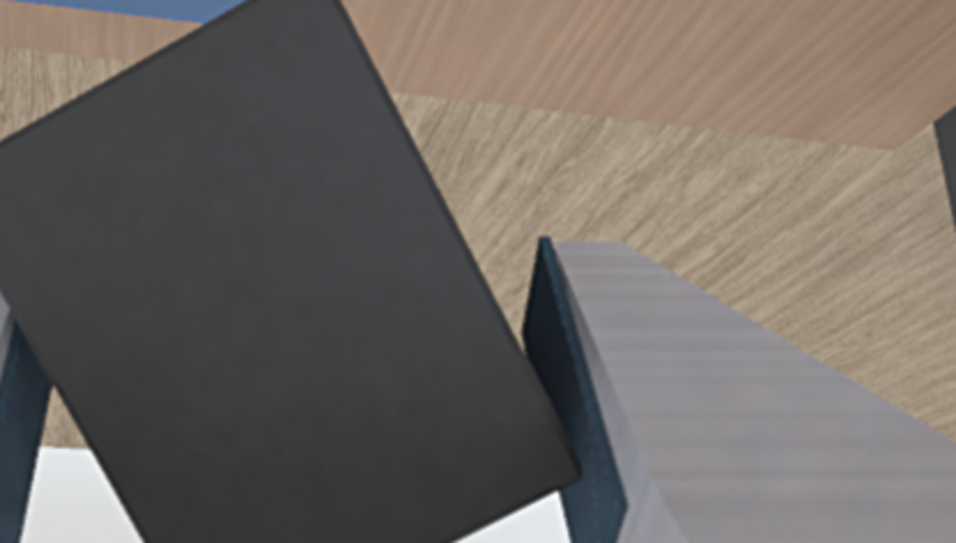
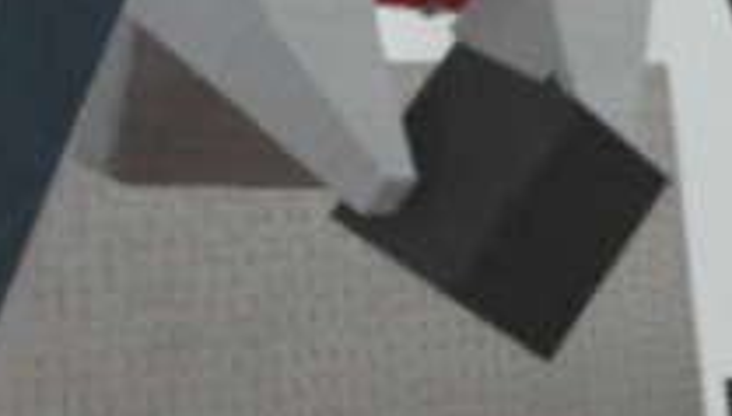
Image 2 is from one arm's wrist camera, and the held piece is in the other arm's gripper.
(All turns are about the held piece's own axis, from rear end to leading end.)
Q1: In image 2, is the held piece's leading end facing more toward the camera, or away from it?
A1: Toward
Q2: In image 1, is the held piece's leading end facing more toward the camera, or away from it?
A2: Away
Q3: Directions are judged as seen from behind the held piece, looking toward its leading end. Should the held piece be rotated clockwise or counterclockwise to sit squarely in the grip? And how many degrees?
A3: Clockwise, 28°
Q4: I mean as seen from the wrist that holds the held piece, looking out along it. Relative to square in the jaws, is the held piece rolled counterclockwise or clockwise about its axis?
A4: Counterclockwise
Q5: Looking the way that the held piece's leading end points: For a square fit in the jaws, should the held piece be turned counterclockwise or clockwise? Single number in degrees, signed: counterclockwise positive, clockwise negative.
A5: -28
